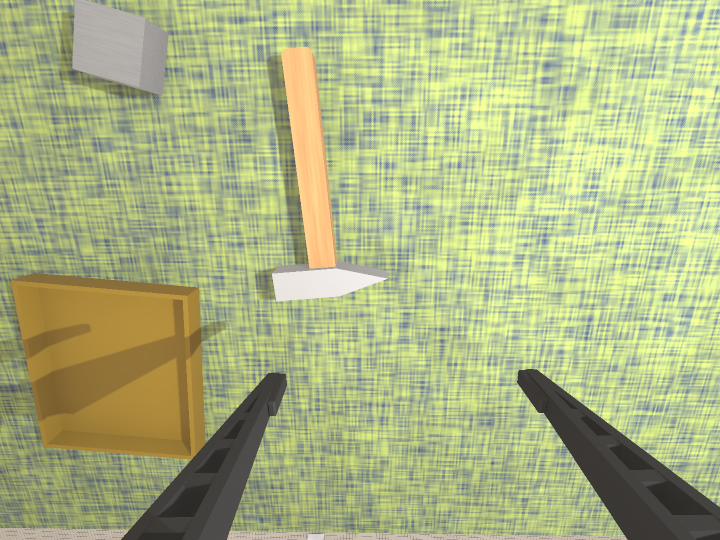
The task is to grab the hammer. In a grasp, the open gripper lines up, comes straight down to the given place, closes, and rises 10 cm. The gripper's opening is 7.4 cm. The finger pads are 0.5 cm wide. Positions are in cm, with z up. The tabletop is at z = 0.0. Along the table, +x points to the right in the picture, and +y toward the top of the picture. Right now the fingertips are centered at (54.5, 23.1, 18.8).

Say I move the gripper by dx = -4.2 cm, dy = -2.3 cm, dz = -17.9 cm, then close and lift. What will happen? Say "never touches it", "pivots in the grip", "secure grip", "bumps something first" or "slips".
bumps something first
